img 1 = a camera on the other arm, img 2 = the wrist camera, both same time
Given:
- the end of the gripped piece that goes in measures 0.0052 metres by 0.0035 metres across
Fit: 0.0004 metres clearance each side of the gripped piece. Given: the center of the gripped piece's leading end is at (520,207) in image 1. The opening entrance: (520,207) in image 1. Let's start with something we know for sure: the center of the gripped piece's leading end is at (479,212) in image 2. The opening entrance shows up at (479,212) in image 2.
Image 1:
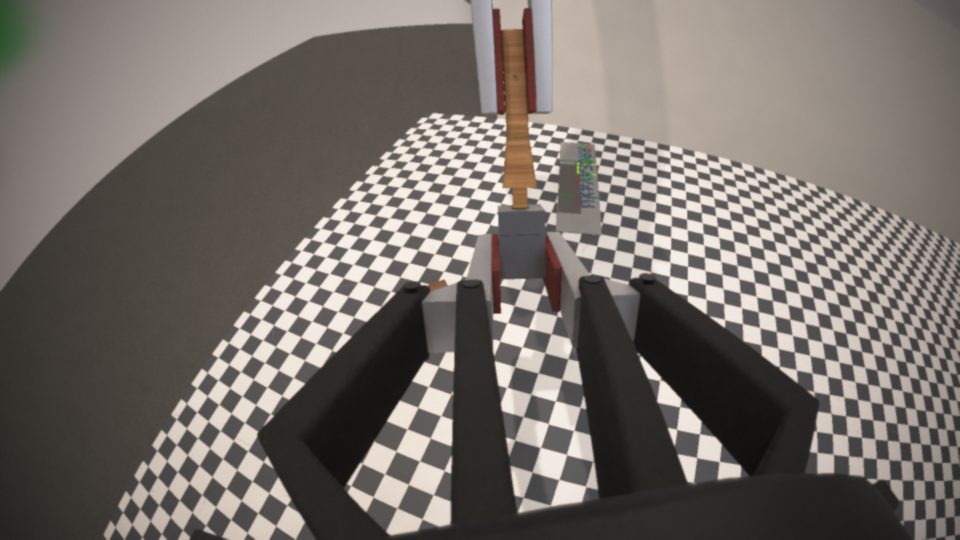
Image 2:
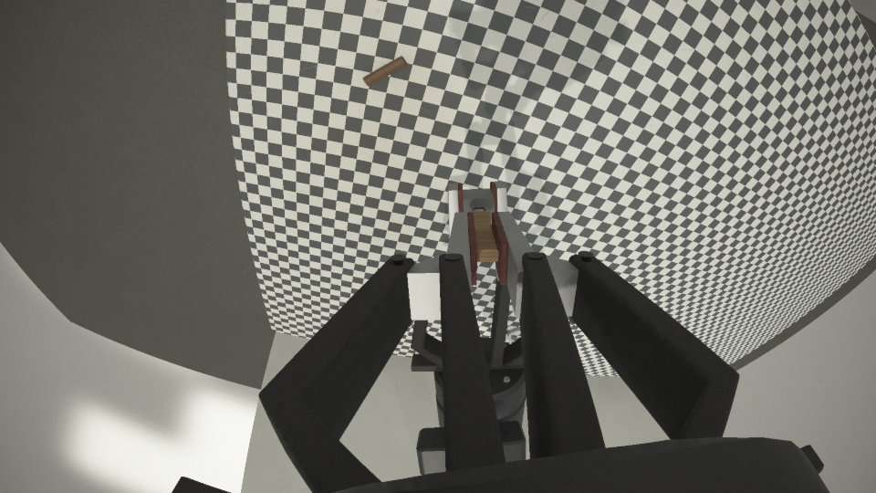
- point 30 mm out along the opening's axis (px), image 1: (517,121)
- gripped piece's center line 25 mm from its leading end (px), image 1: (517,135)
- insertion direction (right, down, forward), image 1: [0.05, 0.95, 0.31]
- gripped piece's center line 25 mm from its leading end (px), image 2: (481,225)
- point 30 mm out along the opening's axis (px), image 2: (482,230)
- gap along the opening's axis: 0 mm
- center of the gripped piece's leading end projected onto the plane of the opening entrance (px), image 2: (479,212)
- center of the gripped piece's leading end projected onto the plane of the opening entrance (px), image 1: (520,207)
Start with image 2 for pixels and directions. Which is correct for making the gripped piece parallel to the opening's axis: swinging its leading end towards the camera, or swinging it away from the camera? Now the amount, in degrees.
2 deg towards
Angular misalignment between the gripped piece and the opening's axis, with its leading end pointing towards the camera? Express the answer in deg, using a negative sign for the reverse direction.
-2
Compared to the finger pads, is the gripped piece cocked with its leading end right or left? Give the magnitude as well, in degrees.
0 deg
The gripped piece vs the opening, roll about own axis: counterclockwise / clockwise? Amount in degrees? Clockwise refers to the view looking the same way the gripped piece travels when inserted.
2 deg clockwise
